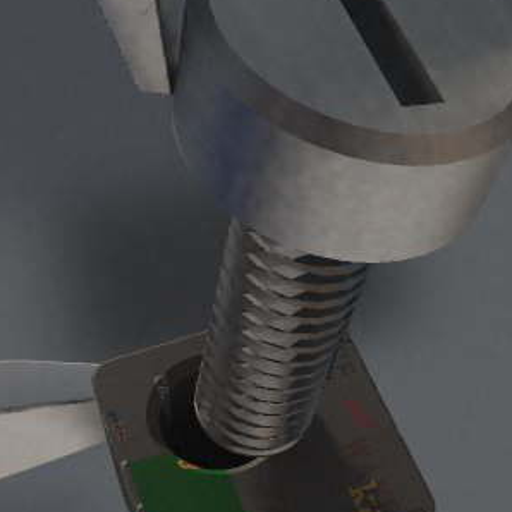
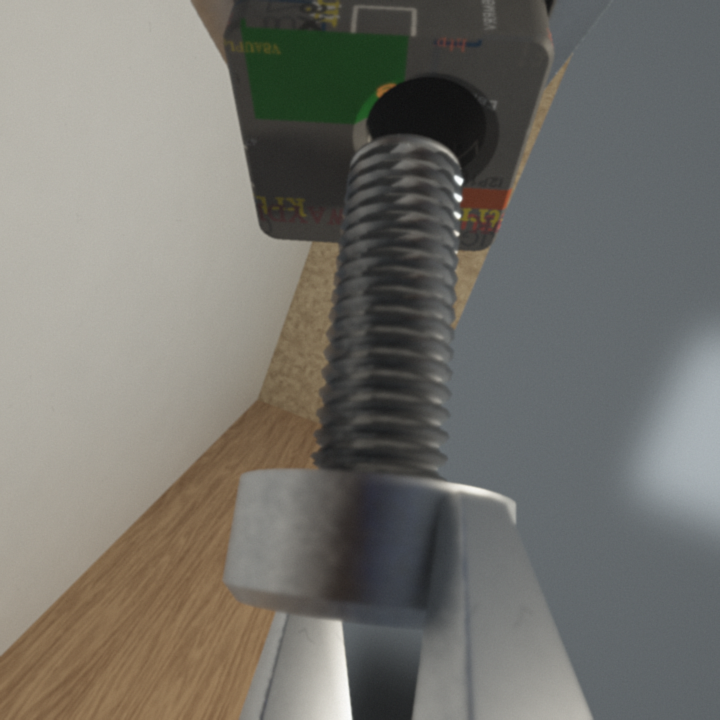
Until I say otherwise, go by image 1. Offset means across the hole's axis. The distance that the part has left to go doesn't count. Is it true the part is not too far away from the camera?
Yes
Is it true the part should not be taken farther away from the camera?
No
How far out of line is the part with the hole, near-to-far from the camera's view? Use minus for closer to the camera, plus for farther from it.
-1 mm
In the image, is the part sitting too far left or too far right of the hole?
Right
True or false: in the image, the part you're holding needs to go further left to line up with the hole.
True
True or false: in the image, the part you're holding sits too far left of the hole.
False
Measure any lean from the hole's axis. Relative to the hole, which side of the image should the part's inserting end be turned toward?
Right
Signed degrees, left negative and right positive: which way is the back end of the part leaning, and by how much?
+11°
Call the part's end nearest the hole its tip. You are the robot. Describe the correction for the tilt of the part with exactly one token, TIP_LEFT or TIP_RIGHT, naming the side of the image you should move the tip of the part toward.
TIP_RIGHT
